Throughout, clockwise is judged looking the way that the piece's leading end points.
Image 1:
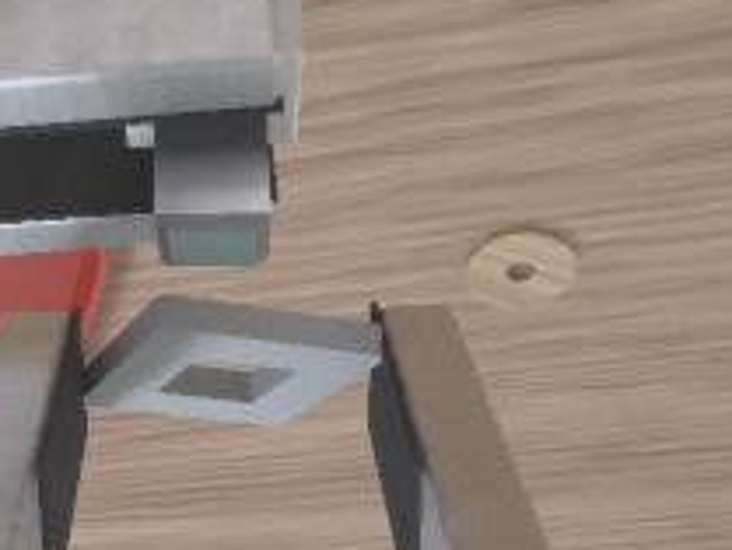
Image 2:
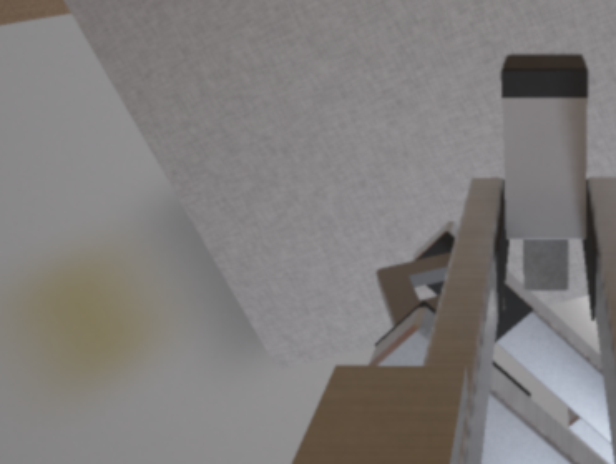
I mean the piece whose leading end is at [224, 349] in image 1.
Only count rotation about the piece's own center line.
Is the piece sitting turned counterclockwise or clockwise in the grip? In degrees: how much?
24.7 deg clockwise
